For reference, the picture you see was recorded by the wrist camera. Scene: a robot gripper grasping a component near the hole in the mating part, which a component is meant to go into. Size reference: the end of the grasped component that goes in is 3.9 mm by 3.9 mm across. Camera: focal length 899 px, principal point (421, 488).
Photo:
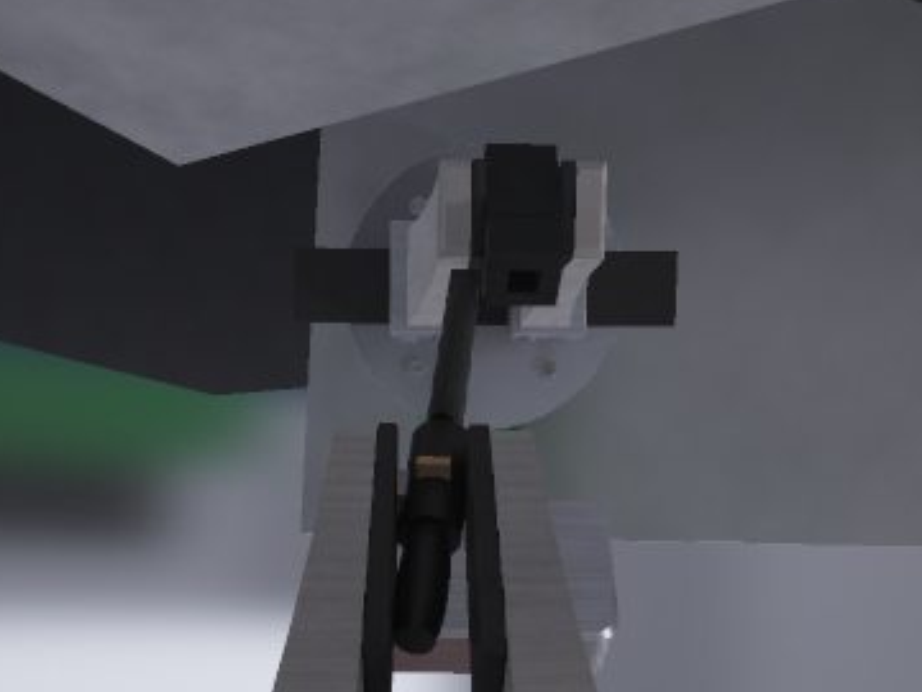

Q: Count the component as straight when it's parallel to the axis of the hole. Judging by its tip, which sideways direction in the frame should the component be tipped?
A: Left
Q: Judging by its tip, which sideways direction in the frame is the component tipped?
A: Right
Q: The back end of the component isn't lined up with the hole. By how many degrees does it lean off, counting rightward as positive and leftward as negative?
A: -4°
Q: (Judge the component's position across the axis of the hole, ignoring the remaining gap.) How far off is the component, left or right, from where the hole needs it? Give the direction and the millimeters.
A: 8.2 mm left
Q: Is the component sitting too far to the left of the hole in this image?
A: Yes
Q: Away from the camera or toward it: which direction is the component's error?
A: Toward the camera.
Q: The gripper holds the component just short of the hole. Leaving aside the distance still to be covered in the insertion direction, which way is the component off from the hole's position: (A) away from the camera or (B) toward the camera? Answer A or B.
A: B
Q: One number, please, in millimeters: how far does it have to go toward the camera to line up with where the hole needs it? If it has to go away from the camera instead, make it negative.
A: -1.8 mm
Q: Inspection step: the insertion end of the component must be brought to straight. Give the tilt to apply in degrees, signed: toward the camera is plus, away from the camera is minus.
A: 15°
